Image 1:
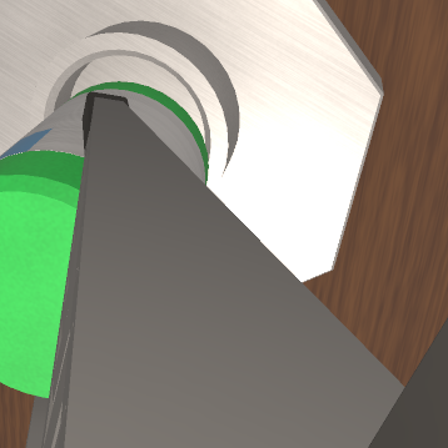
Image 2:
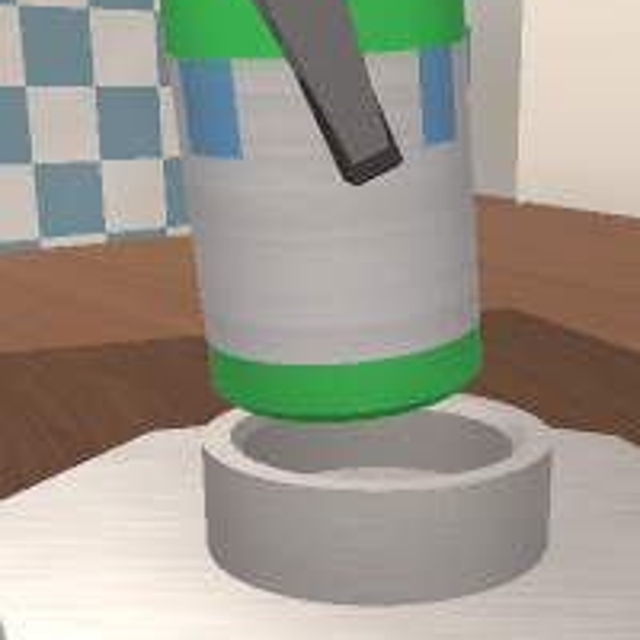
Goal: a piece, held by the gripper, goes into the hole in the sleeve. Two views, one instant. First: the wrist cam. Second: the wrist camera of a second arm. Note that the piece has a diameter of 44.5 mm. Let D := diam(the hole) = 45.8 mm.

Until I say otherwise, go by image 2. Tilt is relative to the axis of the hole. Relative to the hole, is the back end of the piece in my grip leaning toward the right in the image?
No

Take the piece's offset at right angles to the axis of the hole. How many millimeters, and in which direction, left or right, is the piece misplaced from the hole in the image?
5 mm, left

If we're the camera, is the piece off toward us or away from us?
away from us

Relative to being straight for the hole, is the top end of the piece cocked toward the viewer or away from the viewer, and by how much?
Toward the viewer, 4°

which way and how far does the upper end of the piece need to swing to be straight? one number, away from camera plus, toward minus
+4°

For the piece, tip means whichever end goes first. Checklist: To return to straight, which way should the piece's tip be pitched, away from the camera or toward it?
The tip should be pitched 4° toward the camera.
